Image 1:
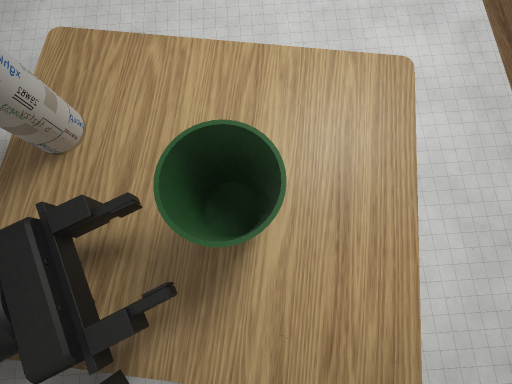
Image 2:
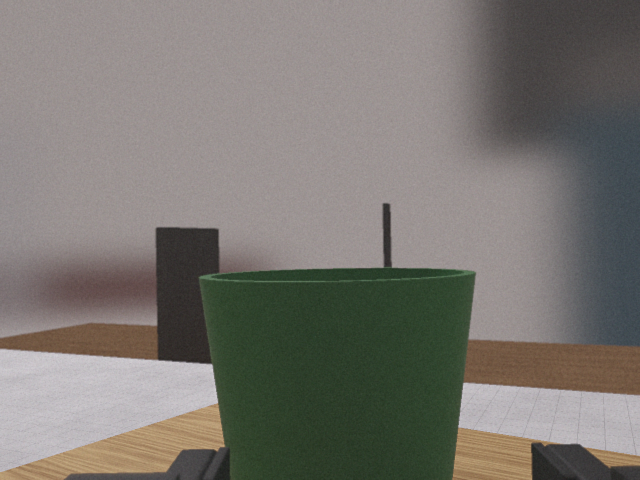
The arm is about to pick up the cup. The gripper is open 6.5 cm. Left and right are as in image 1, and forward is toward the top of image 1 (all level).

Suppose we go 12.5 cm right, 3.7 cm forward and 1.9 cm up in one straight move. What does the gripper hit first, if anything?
The cup
